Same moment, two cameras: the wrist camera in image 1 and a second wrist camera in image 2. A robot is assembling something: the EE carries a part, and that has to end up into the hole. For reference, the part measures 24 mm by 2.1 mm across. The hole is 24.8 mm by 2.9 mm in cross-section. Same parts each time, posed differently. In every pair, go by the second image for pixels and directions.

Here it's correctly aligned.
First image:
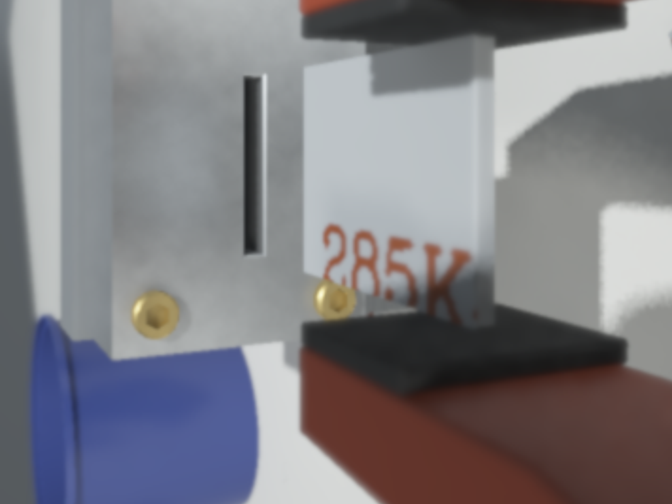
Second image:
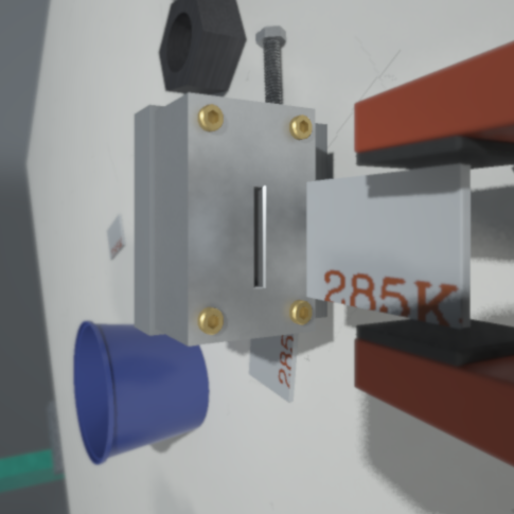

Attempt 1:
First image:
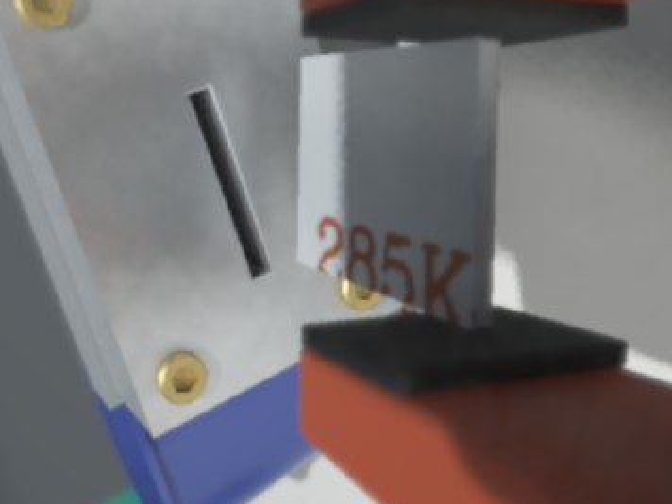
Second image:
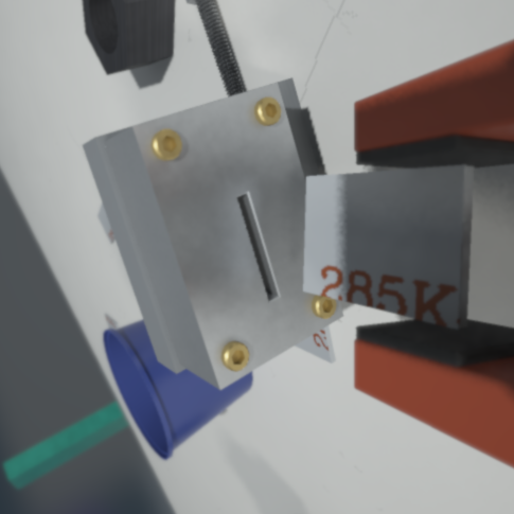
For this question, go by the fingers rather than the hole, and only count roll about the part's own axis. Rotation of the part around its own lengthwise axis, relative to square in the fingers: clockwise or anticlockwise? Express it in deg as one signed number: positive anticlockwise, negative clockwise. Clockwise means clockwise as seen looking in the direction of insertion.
0
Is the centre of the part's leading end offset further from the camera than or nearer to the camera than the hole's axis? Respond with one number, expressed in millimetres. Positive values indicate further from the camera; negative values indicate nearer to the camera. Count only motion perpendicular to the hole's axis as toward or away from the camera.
5.9
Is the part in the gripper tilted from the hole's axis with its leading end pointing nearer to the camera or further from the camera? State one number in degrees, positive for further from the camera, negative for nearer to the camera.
-1
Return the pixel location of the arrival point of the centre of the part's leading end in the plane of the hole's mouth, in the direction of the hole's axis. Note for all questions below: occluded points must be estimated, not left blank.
x=281, y=233

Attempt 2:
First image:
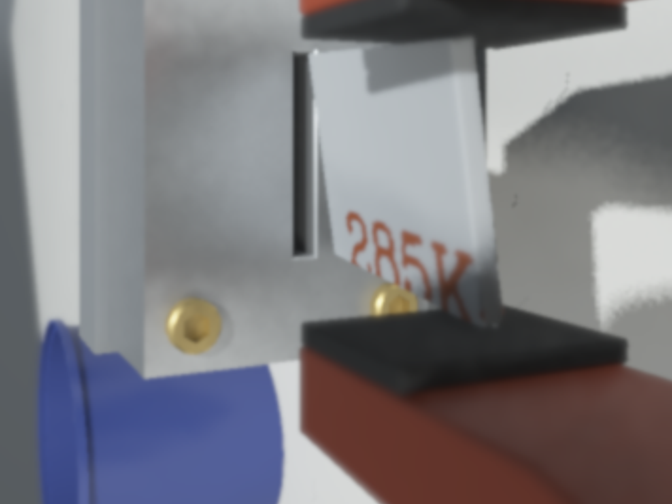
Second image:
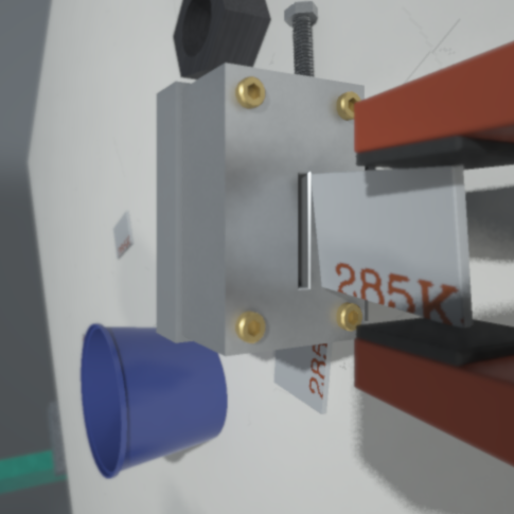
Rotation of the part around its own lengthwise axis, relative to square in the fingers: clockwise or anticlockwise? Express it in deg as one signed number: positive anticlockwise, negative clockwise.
9
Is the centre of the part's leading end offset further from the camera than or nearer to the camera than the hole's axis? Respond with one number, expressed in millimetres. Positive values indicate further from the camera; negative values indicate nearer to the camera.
2.1
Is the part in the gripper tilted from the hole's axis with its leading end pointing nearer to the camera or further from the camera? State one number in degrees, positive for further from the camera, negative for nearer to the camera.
5
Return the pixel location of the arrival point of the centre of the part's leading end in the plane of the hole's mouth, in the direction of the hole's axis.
x=311, y=230

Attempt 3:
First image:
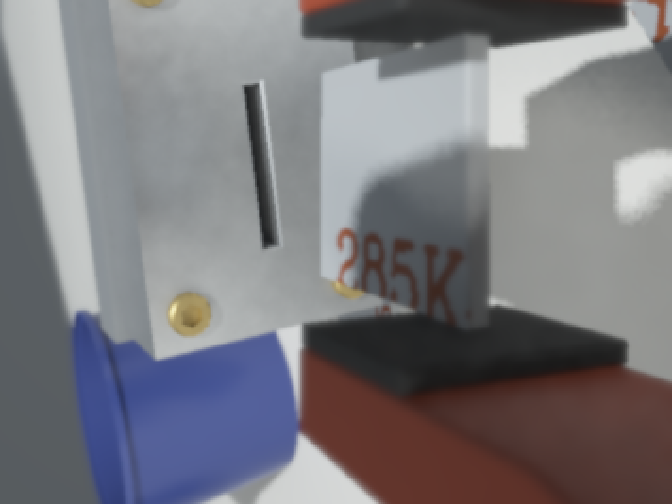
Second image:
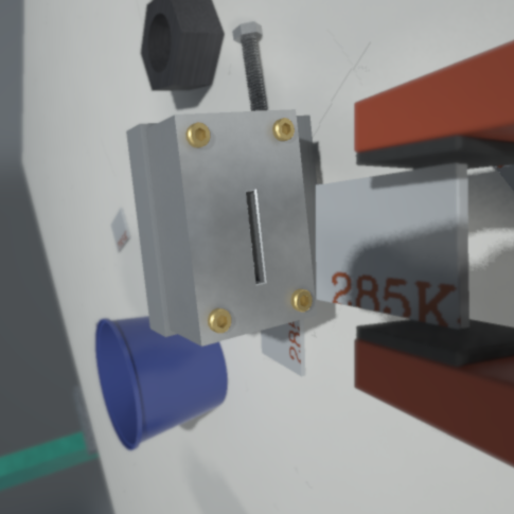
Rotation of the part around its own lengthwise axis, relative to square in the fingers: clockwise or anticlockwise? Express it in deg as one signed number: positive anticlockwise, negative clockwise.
-1
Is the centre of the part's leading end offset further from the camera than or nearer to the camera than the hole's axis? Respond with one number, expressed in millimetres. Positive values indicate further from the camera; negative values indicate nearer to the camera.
-2.2
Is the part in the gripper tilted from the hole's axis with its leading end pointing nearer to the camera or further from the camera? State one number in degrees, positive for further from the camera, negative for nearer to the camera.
5
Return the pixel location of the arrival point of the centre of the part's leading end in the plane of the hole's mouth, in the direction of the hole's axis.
x=249, y=238

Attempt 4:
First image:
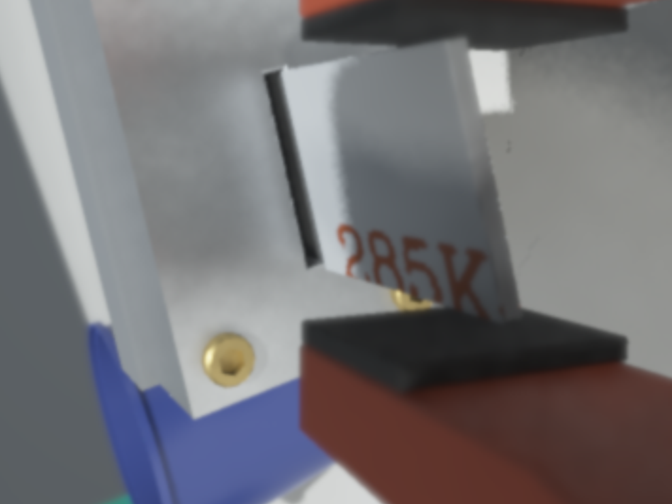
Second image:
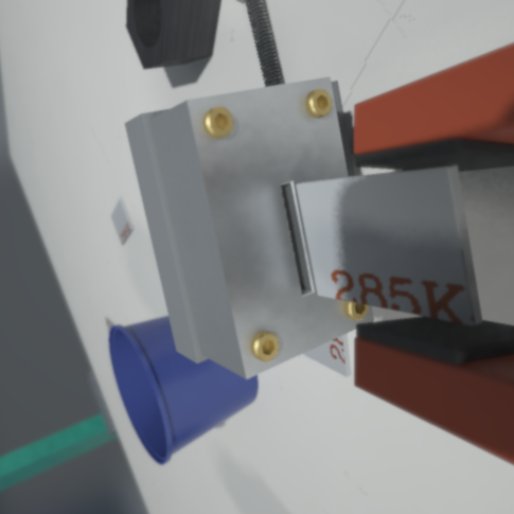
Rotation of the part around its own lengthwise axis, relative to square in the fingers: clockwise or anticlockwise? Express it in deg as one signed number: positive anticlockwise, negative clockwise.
14
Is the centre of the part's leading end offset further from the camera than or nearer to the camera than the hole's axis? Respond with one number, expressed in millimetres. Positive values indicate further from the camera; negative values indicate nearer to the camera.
0.0
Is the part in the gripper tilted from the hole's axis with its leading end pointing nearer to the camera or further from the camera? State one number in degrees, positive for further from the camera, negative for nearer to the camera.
0
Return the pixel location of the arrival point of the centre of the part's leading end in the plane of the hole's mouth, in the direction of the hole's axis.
x=297, y=238
